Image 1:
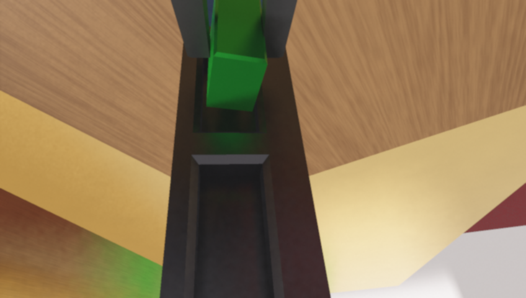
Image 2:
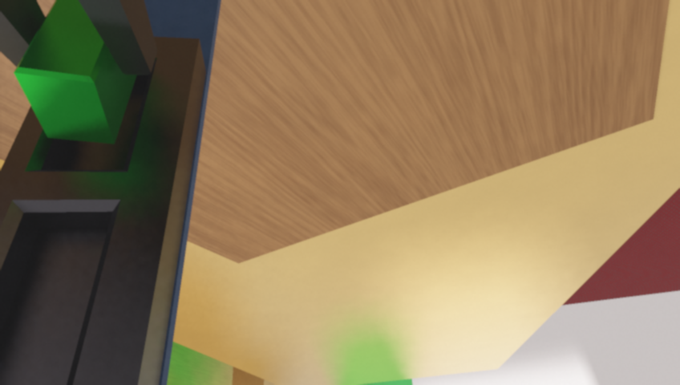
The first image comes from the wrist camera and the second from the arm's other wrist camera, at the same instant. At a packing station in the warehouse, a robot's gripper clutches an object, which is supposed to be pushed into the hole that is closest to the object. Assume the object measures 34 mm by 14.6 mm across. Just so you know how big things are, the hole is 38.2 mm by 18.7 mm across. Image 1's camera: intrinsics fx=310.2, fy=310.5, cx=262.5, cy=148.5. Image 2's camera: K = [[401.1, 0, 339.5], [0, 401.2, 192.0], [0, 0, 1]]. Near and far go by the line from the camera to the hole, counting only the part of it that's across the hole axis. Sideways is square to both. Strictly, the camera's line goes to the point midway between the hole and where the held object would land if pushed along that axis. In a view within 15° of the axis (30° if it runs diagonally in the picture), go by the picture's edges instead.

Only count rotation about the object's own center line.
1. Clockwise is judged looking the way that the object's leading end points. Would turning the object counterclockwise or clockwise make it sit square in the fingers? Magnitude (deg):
0.1° clockwise
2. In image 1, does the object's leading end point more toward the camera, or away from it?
Away
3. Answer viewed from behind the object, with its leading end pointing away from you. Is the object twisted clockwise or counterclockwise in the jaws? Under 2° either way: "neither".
neither
